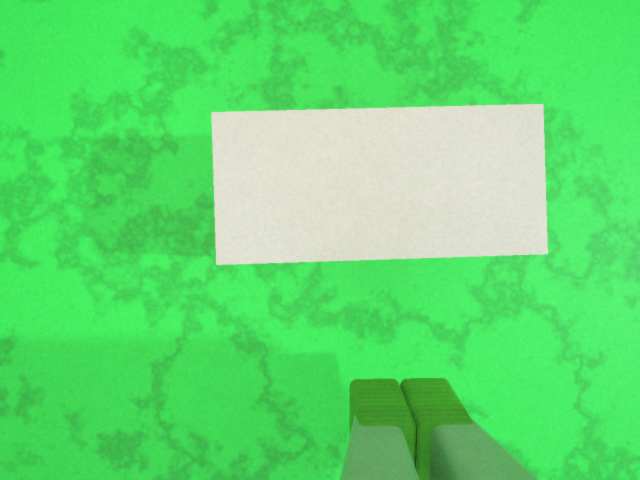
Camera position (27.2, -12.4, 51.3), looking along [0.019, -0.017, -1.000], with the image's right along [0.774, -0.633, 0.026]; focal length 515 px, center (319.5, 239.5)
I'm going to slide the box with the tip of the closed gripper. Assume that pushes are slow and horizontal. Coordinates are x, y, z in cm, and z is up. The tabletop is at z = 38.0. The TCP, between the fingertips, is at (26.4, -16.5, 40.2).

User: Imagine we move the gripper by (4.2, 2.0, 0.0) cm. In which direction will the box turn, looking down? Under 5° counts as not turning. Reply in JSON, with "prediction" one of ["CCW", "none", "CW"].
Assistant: {"prediction": "CCW"}
